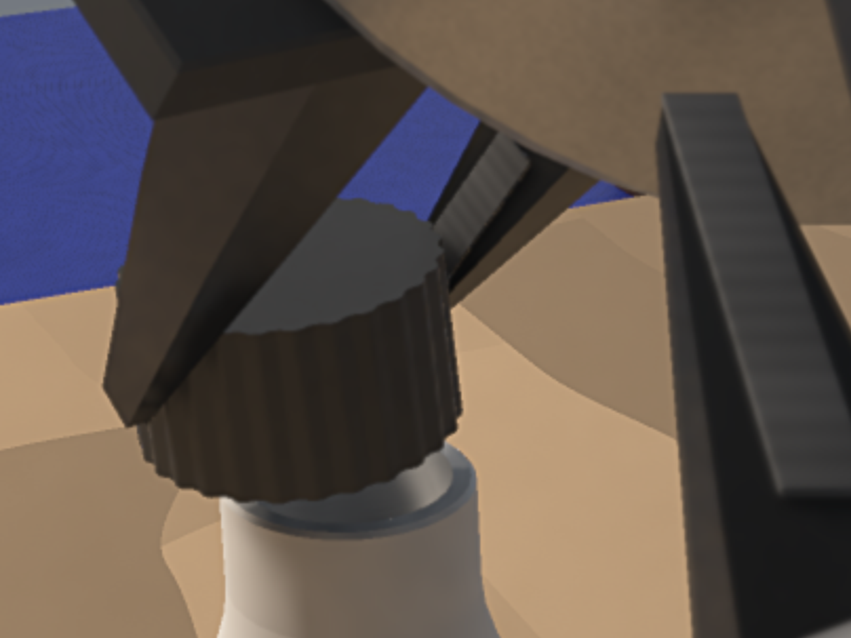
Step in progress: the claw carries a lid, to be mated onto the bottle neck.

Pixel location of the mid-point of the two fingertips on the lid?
[270, 361]
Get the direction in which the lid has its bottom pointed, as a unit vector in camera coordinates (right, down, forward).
[0.14, 0.97, 0.20]
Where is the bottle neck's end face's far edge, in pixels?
[342, 422]
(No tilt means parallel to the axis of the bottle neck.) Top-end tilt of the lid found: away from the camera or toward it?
The top end is tilted 3° toward the camera.
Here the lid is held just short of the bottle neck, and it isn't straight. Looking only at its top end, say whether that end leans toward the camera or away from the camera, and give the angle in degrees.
Toward the camera, 3°
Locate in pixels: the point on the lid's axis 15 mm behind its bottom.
[281, 285]
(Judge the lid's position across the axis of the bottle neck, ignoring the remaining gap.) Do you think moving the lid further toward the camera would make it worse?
Yes
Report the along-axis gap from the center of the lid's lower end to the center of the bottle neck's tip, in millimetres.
8.9 mm
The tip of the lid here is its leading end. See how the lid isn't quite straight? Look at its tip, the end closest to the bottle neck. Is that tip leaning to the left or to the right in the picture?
Right
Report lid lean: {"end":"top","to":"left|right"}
{"end":"top","to":"left"}
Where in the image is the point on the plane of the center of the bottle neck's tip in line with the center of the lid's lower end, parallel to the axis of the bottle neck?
[304, 499]
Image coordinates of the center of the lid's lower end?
[299, 418]
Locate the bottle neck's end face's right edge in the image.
[470, 469]
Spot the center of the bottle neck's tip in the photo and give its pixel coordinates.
[346, 474]
